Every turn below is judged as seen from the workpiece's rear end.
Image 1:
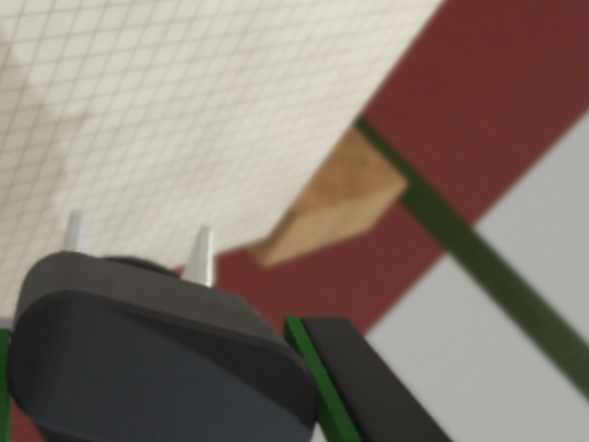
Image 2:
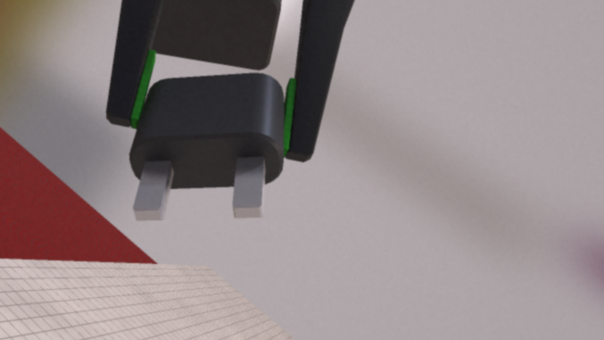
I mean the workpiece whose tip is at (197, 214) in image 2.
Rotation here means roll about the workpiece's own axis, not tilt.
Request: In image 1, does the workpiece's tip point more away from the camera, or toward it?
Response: away
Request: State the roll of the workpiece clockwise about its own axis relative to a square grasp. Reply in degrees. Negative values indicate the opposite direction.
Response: 17.1
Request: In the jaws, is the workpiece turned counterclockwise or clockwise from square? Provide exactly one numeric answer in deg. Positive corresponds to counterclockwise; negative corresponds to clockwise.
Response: -17.1
